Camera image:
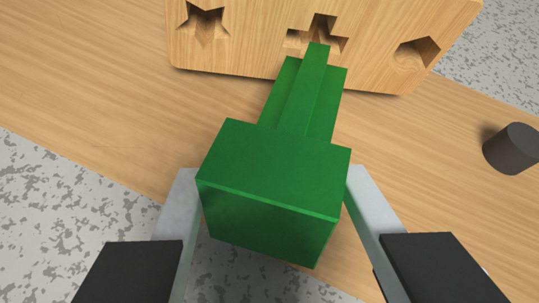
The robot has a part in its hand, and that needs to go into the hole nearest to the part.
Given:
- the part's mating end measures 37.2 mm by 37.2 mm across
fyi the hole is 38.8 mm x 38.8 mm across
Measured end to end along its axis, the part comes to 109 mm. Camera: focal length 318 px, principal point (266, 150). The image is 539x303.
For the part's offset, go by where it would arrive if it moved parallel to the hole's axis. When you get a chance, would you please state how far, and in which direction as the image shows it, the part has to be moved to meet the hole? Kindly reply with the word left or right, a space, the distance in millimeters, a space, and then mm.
right 2.8 mm

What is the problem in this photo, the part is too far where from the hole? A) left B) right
A

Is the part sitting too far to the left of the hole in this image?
Yes

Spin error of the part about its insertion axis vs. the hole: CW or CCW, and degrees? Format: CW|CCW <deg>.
CCW 10

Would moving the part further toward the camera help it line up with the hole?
Yes

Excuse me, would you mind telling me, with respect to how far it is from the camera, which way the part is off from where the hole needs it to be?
Too far from the camera

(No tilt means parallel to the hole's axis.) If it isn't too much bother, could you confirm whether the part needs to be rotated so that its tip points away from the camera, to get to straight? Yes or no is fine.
No

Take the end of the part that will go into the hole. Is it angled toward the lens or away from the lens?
Away from the lens

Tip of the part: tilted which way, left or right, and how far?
16° to the right

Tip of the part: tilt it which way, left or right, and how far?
16° to the left
